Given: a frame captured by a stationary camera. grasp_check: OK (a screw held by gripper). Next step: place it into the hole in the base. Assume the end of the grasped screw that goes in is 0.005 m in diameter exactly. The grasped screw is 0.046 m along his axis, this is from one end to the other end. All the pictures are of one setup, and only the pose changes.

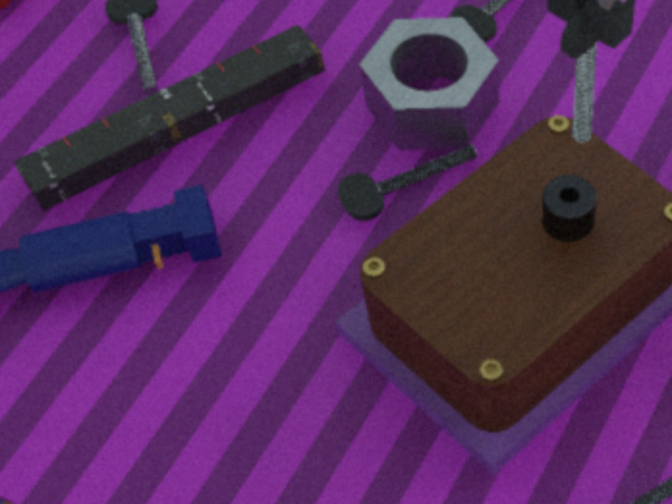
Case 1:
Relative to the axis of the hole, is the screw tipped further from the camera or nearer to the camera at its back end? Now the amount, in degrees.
0°
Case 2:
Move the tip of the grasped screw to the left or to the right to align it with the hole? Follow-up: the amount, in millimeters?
Left, 2.5 mm
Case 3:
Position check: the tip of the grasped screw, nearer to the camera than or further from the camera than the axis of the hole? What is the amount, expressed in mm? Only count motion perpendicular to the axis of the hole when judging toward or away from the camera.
Further, 3.3 mm

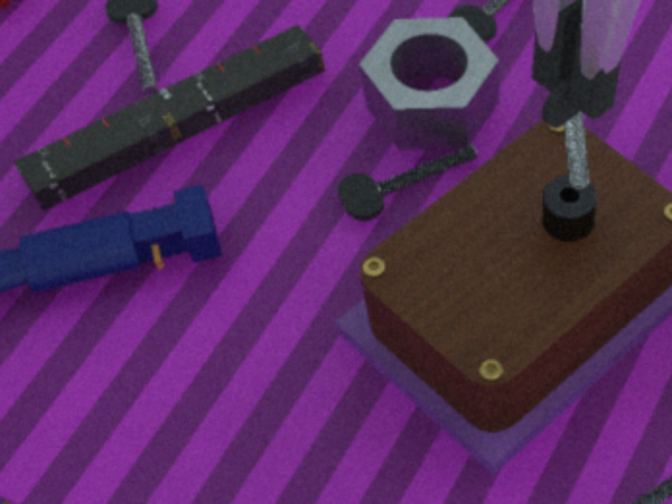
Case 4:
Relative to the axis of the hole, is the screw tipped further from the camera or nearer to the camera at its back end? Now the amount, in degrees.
Nearer, 8°
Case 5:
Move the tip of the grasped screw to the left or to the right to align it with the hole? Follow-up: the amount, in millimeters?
Left, 2.5 mm
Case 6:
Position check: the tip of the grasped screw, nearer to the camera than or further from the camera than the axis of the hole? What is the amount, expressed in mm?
Nearer, 4.1 mm

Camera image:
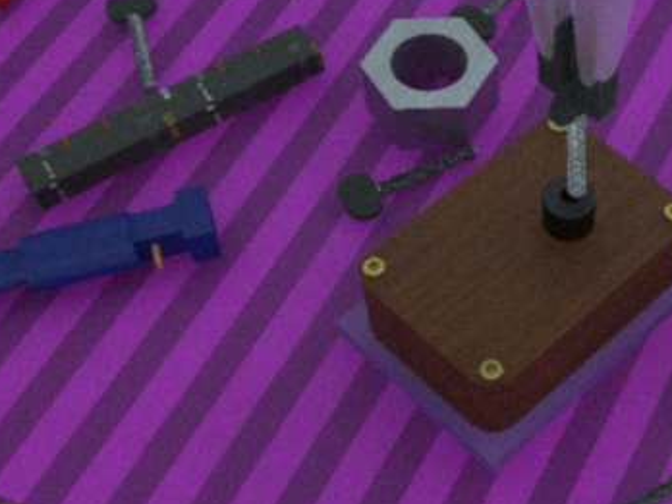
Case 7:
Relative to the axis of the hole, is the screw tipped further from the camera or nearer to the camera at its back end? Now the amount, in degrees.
Nearer, 3°
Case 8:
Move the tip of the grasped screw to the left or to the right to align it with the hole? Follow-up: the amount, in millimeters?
Left, 1.9 mm
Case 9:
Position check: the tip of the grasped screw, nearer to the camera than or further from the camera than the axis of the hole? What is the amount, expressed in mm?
Further, 1.2 mm

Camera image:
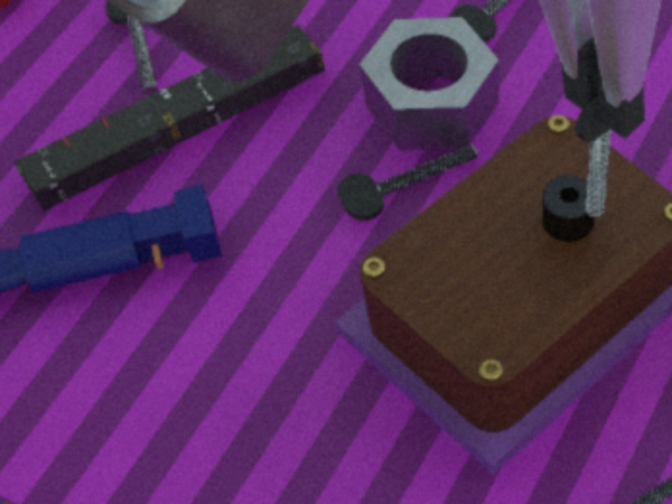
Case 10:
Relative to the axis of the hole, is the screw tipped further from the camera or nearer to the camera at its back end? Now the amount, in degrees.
0°
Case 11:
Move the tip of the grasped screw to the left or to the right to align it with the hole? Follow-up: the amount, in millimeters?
Left, 7.1 mm
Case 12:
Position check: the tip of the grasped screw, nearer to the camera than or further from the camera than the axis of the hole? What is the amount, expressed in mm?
Nearer, 6.2 mm

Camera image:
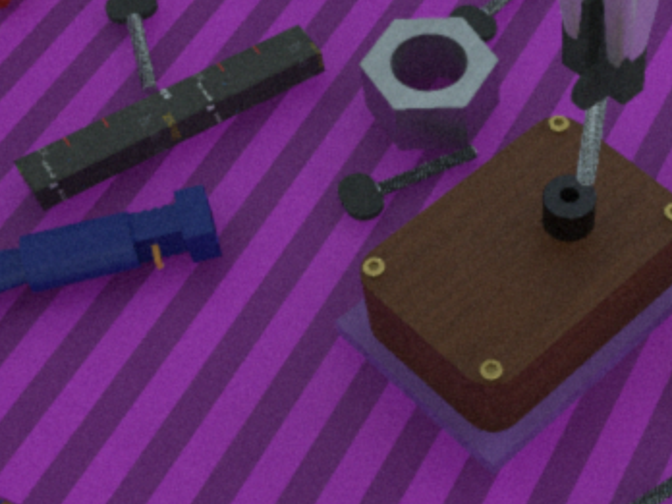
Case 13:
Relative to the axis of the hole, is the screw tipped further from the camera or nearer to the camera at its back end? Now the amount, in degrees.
Nearer, 2°
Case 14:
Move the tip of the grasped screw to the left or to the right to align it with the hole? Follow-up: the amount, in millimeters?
Left, 4.1 mm
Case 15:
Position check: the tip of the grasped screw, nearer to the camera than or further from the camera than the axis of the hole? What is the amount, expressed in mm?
Nearer, 3.3 mm
